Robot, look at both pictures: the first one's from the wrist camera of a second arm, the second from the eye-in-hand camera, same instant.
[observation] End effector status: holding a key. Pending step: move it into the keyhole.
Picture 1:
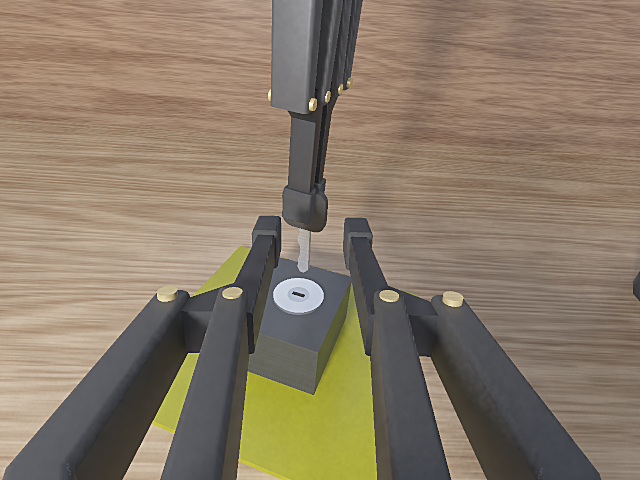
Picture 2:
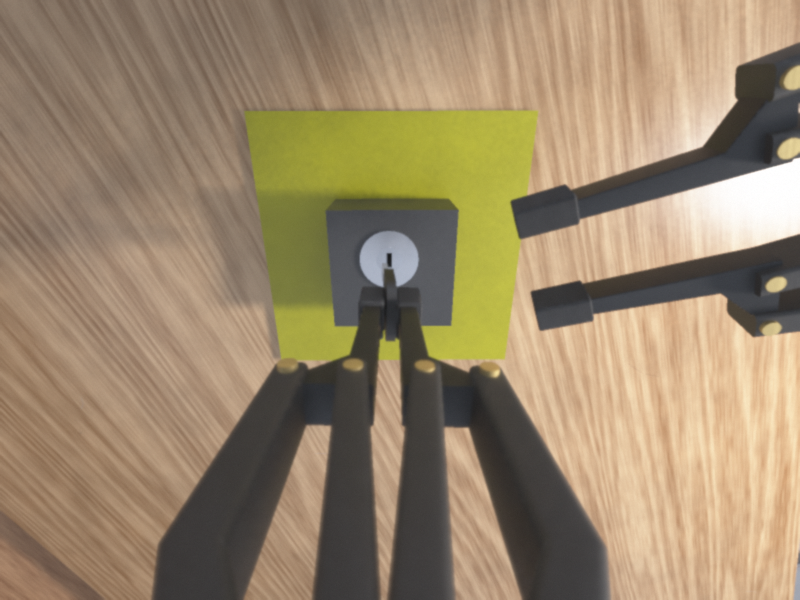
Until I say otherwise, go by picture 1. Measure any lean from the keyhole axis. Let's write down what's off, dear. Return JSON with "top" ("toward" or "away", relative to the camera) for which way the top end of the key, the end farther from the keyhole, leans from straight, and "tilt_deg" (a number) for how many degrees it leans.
{"top": "toward", "tilt_deg": 4}

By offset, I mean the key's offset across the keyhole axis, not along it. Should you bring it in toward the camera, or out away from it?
In toward the camera

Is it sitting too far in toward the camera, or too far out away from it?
Too far out away from it

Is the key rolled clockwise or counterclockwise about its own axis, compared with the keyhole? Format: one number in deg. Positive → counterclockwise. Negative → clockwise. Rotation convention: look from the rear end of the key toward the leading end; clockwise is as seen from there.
-2

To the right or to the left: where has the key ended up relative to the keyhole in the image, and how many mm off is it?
To the right, 1.7 mm
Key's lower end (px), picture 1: [302, 270]
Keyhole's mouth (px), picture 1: [298, 294]
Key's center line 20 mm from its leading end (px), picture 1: [303, 244]
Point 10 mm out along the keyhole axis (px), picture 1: [299, 282]
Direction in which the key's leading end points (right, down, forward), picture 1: [-0.05, 0.78, 0.62]
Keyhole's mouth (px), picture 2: [389, 260]
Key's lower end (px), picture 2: [383, 268]
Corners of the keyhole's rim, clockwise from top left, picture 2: [386, 252], [391, 252], [391, 267], [386, 267]
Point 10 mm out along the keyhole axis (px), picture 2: [388, 266]
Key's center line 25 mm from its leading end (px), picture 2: [386, 286]
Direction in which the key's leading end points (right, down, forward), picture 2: [-0.08, -0.41, 0.91]
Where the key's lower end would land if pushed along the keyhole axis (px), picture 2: [384, 258]
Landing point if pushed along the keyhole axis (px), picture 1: [301, 292]

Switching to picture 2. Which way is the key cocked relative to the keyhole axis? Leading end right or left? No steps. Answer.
Left

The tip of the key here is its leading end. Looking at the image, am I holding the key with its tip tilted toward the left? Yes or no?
Yes
